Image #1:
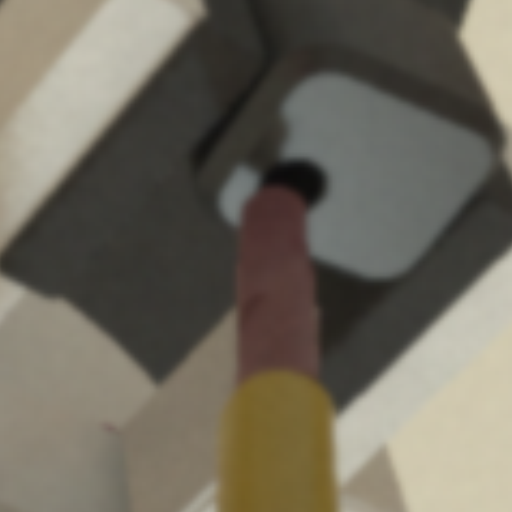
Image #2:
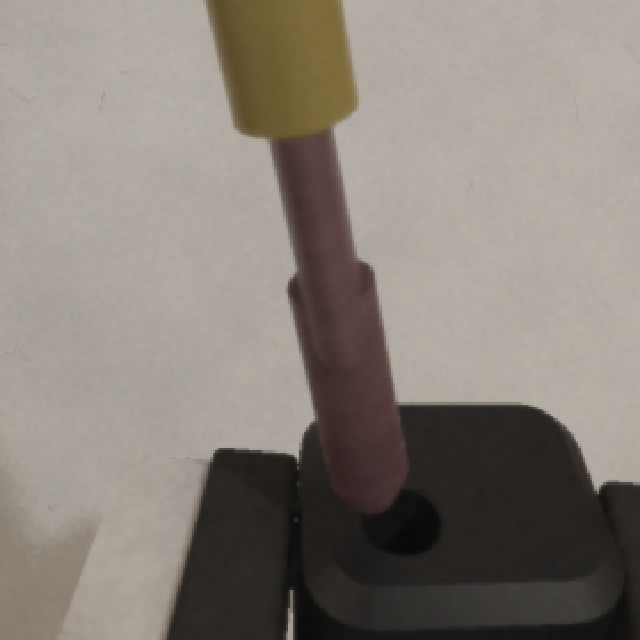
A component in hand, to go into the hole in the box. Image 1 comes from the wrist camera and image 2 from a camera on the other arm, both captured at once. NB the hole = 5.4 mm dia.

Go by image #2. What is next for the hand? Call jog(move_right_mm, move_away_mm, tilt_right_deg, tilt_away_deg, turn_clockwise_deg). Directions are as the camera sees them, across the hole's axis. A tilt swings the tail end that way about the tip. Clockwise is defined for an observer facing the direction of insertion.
jog(2.0, 0.8, 13, 0, 0)
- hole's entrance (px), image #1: [292, 188]
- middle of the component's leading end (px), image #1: [272, 203]
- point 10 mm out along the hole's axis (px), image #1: [317, 269]
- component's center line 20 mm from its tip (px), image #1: [275, 347]
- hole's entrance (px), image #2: [400, 518]
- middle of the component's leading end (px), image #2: [373, 496]
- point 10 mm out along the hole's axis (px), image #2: [416, 407]
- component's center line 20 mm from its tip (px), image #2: [322, 238]
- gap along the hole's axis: 3 mm
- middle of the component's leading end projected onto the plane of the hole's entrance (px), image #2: [370, 524]
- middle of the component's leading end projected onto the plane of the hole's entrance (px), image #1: [267, 182]
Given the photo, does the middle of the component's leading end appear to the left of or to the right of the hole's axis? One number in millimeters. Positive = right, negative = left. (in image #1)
-2
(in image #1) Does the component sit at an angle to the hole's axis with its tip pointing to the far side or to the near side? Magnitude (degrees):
11° to the far side
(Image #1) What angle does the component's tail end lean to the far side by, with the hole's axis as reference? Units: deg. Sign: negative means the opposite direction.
-11
